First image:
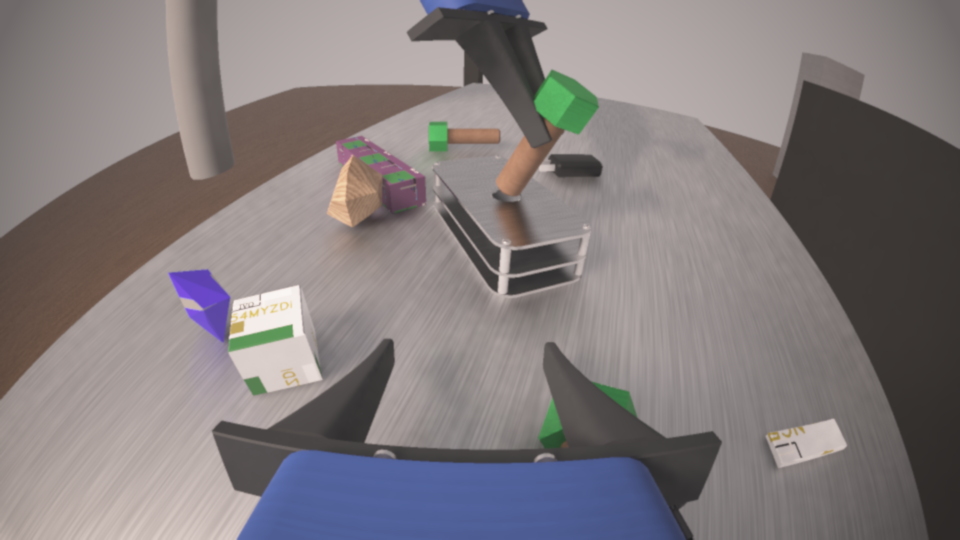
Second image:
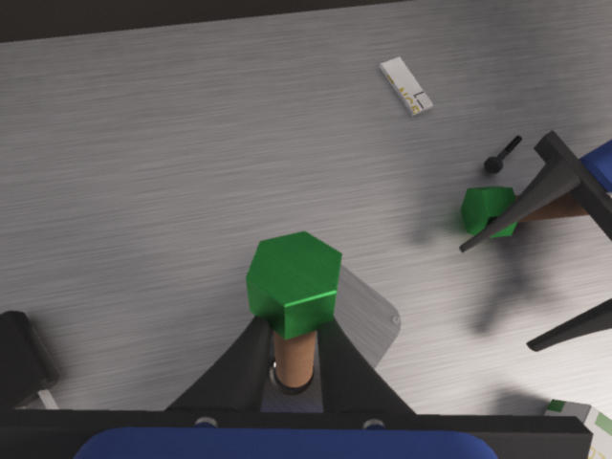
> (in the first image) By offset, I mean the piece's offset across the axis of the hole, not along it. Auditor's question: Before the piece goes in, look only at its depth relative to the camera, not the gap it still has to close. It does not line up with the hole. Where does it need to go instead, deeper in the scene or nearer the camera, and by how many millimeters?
Deeper in the scene, 1.1 mm
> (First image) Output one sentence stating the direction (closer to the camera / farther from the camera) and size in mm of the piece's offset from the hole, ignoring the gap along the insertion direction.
The piece is 1.1 mm closer to the camera.
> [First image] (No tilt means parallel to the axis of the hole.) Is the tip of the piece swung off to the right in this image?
No.
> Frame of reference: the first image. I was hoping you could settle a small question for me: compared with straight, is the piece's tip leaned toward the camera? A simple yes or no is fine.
No
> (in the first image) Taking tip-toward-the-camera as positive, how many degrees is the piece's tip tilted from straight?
-11 degrees
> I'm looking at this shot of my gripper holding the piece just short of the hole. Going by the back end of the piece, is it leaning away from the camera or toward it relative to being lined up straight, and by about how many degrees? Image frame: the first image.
Toward the camera, 11°
